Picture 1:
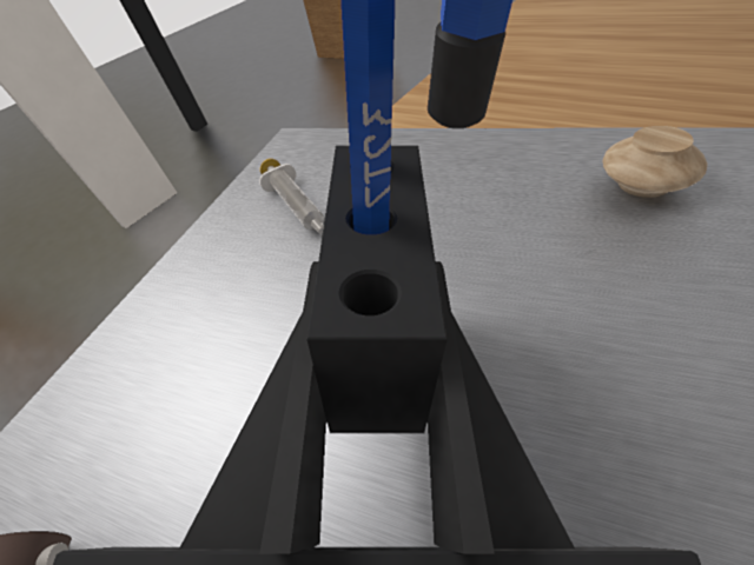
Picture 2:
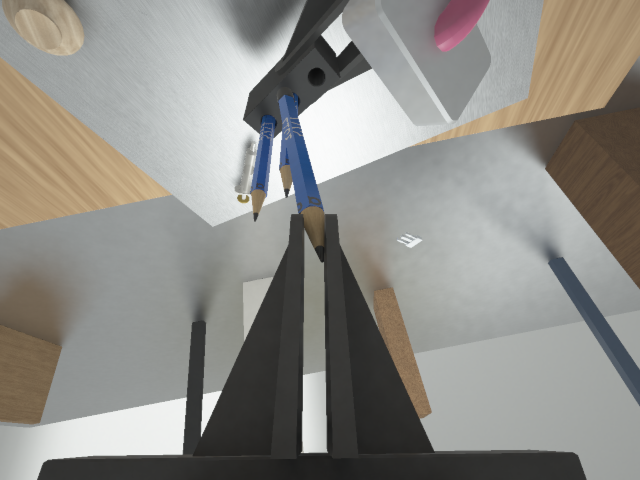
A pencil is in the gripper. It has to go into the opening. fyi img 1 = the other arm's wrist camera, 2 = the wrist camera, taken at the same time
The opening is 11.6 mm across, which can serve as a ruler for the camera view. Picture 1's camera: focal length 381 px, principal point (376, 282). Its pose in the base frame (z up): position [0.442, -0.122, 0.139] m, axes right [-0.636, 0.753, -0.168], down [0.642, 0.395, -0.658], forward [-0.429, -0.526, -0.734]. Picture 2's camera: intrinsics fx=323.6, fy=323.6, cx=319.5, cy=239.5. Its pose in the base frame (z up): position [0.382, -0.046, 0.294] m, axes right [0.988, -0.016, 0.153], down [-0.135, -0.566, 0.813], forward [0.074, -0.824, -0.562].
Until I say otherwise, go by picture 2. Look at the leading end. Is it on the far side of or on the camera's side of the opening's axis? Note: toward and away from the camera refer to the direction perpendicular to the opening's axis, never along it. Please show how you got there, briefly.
Picture 2: leading end at (284, 94), opening at (316, 77)
Picture 1: leading end at (455, 114), opening at (370, 291)
Let g be the gap along the axis, d the offset away from picture 2's camera, and s the offset to the right in picture 2
s ≈ -20.3 mm
In picture 2 it looks 8.4 mm out along the axis: 0.37 g + 0.92 d + 0.1 s = 8.4
In picture 1 it looks 30.0 mm out along the axis: 0.66 g + 0.54 d - 0.52 s = 30.0
Solving: g = 30.1 mm, d = -0.8 mm
Answer: Camera's side

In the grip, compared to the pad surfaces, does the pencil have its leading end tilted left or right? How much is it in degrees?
8° left

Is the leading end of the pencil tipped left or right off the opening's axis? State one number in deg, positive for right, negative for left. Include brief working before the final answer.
Leading end at (284, 94)
50 mm back along its center line: (292, 129)
If it were straight, that would be at (281, 139)
The difference has a component of 11.7 px right
At about 2.0 px/mm, that's 11.7 / 2.0 = 5.8 mm
Its tail end leans asin(5.8 / 50) = 7° that way, so its leading end points left
Answer: -7
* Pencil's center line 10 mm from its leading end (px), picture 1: (466, 53)
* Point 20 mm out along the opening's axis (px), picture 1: (368, 213)
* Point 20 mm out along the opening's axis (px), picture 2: (317, 90)
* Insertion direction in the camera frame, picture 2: [-0.04, -0.75, 0.66]
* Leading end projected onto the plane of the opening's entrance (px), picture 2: (286, 74)
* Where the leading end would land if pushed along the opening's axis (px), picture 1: (435, 246)
